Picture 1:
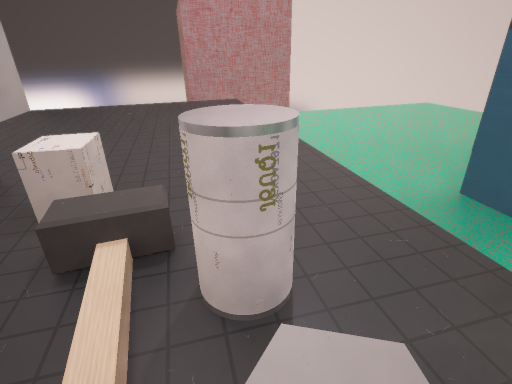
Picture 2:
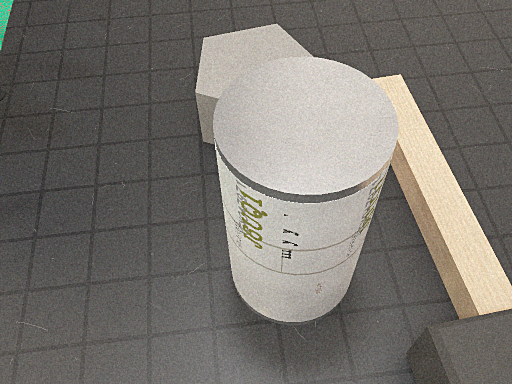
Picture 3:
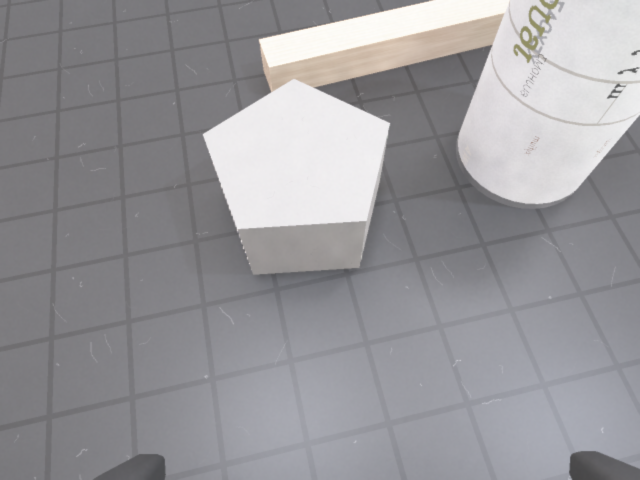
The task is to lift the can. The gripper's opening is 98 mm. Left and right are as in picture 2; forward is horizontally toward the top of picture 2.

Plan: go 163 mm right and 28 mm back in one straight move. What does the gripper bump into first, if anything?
The can
